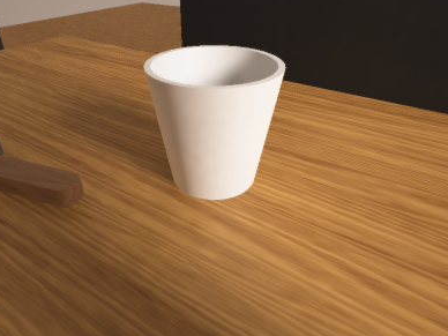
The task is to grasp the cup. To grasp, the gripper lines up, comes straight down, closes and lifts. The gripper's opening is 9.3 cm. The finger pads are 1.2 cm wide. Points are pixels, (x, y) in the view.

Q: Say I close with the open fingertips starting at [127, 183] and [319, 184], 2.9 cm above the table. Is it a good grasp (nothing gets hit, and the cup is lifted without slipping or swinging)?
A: No.
